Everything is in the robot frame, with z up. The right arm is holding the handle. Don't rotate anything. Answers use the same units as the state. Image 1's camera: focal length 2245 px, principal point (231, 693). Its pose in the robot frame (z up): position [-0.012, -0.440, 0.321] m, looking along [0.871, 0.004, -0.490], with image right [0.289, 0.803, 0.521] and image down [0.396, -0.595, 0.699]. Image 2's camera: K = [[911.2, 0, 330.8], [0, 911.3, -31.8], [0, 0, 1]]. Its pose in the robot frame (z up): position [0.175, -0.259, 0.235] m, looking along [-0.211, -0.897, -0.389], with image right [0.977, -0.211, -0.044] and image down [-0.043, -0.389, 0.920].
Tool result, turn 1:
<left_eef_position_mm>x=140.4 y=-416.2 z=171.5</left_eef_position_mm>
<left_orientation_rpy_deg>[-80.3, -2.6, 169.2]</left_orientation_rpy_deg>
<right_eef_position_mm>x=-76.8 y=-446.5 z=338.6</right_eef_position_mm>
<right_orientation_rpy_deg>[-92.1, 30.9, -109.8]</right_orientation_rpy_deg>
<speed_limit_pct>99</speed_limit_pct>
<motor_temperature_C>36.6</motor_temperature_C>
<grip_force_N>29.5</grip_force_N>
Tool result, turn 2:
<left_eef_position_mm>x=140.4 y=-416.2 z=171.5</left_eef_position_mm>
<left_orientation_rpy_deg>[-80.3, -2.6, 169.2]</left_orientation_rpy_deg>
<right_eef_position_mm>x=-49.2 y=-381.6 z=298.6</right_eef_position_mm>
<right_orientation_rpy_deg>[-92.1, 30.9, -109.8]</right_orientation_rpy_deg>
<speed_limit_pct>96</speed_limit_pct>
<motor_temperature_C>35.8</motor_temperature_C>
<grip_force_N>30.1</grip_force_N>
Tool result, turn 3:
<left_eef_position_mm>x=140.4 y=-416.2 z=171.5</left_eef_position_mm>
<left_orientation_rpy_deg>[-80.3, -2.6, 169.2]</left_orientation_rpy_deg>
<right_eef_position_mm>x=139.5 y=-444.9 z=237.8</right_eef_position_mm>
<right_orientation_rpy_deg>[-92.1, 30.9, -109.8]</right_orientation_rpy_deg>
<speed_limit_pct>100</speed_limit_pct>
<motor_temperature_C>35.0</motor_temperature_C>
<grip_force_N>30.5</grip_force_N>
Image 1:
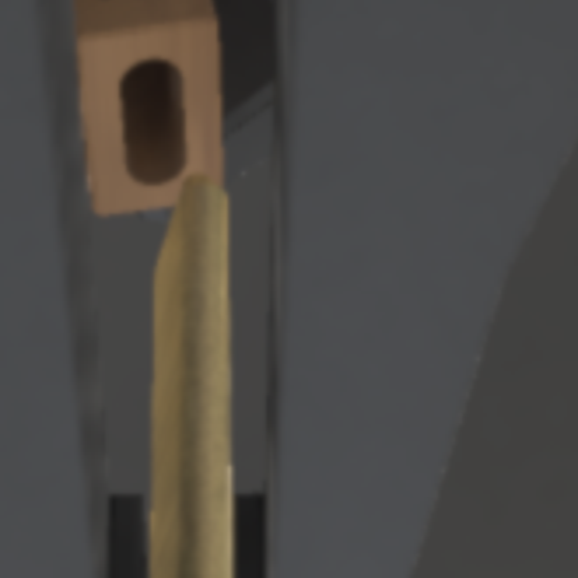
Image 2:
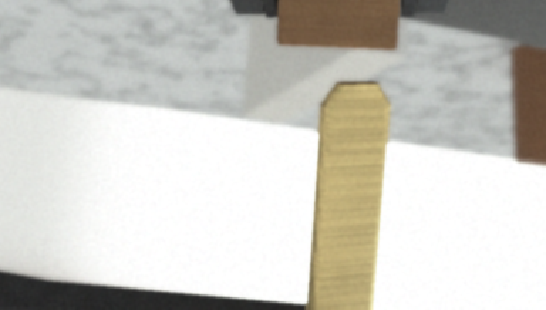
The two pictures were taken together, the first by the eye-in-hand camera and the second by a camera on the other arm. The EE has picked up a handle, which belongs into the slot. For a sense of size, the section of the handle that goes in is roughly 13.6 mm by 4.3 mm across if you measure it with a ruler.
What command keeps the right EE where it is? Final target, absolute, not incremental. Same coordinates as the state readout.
x=139.5 y=-444.9 z=237.8
